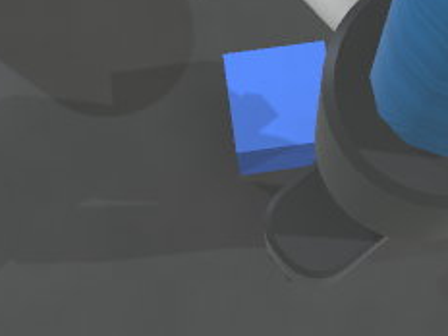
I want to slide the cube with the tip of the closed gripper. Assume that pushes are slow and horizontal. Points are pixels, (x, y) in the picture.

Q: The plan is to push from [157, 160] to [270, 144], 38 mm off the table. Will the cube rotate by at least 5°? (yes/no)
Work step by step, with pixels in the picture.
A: In the picture, it goes mostly right.
The center of mass is at [280, 110]. Projected to the push's height, it's at [280, 101].
The push's line passes below the center of mass.
Pushing right, below the center of mass, turns it counterclockwise.
Answer: yes
